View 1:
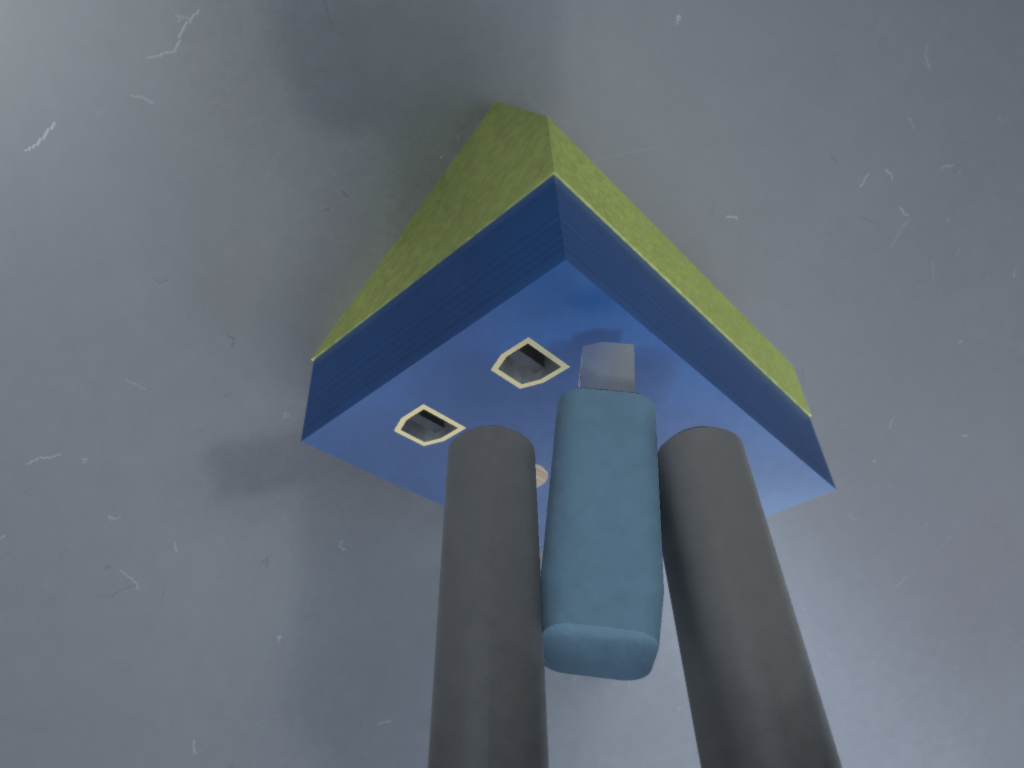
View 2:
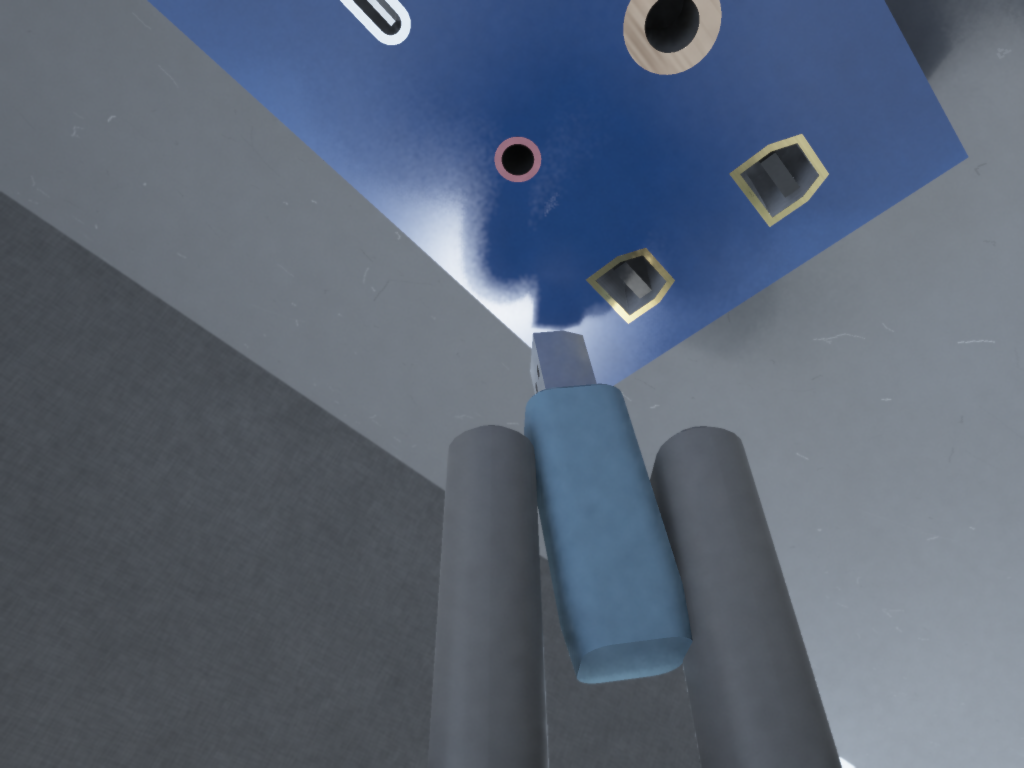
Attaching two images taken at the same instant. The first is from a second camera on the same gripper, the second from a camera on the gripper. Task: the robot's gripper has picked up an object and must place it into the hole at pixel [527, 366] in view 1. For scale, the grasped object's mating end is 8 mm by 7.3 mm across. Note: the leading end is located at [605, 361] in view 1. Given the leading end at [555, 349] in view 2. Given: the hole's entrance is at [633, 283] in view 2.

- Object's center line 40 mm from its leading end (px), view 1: [598, 603]
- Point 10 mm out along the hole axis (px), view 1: [531, 416]
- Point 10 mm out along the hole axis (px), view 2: [641, 322]
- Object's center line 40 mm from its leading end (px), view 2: [620, 609]
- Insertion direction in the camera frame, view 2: [0.02, -0.63, 0.77]
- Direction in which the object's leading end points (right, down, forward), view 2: [-0.14, -0.74, 0.66]
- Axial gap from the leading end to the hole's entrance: 6.0 mm
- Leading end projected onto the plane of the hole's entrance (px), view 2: [554, 325]
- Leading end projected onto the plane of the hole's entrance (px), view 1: [600, 331]
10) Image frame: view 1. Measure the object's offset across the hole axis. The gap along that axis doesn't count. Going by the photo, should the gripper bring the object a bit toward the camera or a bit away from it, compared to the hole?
A bit away from the camera, 6.0 mm.
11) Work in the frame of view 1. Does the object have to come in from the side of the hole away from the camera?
No
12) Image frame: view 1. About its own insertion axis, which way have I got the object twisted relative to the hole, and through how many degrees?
Clockwise, through 44 degrees.
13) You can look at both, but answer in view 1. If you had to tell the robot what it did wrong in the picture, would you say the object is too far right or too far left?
I'd say it's too far right.
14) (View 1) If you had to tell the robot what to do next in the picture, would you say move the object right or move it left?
I'd say move it left.
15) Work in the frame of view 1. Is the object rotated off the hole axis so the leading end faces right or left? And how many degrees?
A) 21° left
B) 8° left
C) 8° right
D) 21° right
C
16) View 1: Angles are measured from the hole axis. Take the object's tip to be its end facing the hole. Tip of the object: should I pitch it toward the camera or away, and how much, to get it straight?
Toward, 10°
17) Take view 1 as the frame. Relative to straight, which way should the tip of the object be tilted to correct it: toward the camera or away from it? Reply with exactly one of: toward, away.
toward
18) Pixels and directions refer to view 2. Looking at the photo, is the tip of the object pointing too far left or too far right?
It's pointing too far left.
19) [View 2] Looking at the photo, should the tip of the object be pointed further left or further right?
It should be pointed further right.
